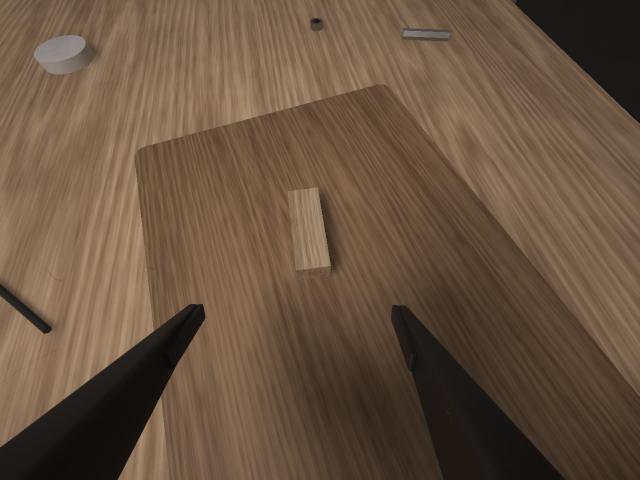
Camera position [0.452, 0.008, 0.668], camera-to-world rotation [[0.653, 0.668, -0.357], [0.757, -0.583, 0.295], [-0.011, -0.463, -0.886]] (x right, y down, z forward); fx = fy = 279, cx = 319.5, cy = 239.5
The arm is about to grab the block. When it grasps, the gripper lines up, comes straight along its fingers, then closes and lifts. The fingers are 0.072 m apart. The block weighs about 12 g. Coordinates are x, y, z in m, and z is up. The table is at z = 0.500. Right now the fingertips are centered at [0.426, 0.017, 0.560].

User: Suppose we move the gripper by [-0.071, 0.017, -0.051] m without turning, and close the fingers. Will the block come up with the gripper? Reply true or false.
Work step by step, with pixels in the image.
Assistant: Open fingertips: [202, 230] and [311, 230]
Their height above the table: 0.009 m
Way in: a finger hits the block at [312, 243].
Answer: false
